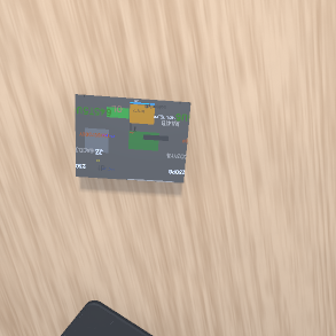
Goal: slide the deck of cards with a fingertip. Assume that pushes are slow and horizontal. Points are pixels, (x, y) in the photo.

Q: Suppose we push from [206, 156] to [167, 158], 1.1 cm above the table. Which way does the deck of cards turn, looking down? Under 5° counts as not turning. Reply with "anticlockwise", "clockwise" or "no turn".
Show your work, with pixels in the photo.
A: In the photo, it goes mostly left.
The center of mass is at [132, 140].
The push's line passes below the center of mass.
Pushing left, below the center of mass, turns it clockwise.
Answer: clockwise
